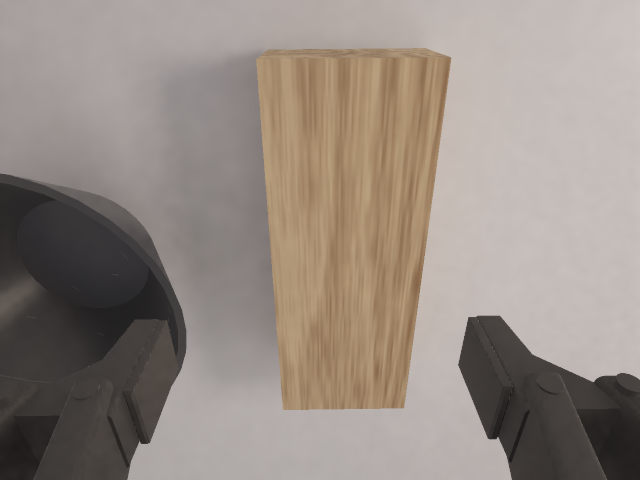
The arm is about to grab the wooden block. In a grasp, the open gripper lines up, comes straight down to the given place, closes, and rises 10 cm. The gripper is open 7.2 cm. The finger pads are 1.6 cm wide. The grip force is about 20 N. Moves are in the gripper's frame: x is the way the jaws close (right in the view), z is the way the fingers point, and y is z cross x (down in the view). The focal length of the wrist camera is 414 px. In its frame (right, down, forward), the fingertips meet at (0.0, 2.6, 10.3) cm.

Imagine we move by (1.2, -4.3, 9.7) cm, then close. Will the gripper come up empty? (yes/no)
no

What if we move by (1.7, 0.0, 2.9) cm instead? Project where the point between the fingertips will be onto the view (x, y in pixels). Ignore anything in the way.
(371, 275)

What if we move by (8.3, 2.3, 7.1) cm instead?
(511, 263)

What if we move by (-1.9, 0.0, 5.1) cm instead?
(264, 242)

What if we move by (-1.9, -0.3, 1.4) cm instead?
(247, 299)
